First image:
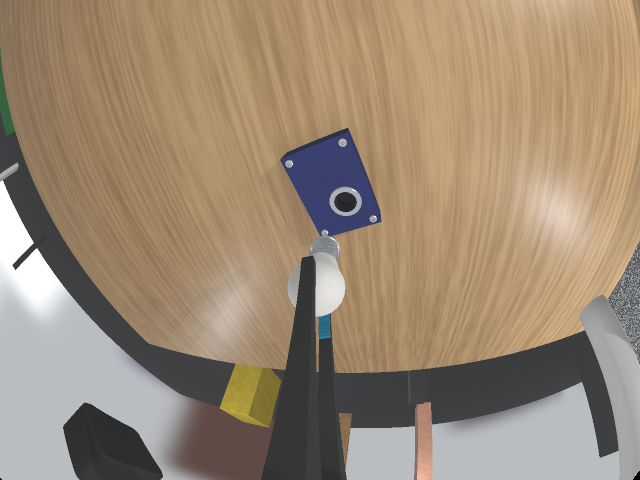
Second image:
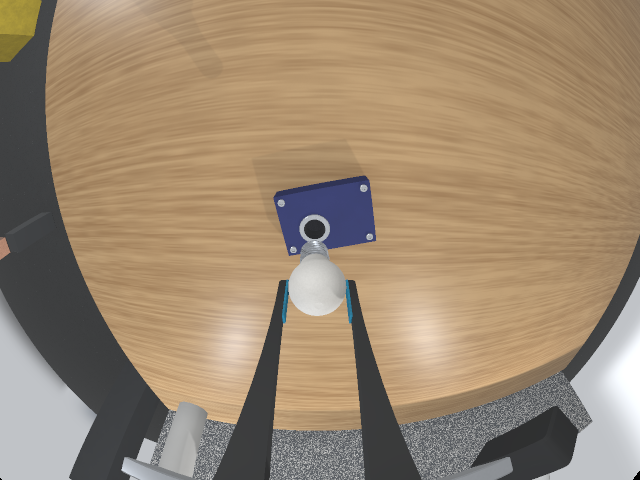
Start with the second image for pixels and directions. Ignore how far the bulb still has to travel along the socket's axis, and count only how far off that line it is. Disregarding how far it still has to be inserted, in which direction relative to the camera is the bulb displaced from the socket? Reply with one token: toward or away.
toward

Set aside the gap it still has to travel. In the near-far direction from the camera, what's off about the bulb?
It's too near the camera.

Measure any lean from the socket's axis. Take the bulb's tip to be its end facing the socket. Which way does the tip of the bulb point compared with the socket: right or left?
Left

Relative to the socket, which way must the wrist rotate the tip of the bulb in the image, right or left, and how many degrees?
Right, 3.2 degrees
